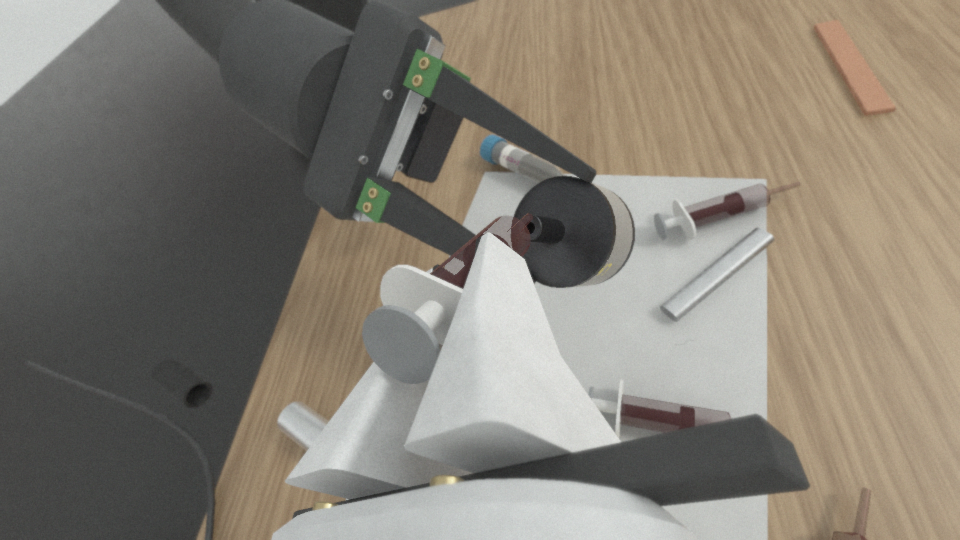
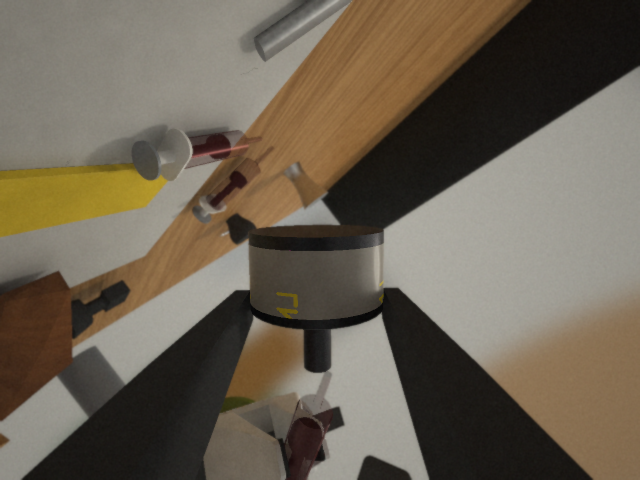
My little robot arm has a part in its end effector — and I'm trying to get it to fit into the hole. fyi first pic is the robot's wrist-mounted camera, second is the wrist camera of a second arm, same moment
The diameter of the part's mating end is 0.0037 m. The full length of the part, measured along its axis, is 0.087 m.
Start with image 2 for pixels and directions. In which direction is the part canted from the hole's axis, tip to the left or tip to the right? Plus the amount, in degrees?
14° right
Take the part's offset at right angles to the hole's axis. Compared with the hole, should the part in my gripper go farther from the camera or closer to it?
It should go farther from the camera.
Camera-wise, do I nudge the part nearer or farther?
farther
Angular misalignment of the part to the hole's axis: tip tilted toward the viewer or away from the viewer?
Toward
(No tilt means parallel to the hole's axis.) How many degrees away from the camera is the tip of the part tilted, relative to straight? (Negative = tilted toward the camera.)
-22°
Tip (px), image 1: x=529, y=217
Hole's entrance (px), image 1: x=529, y=227
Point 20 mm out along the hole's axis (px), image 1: x=499, y=223
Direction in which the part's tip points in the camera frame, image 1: [0.41, -0.40, 0.82]
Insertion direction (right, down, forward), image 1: [0.61, 0.00, 0.79]
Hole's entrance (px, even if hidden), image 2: x=317, y=366
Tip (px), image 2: x=328, y=374
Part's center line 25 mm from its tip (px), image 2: x=312, y=415
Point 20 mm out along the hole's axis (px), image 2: x=318, y=416
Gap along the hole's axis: 2.5 mm
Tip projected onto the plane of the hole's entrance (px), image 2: x=328, y=367
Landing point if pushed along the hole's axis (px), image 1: x=532, y=217
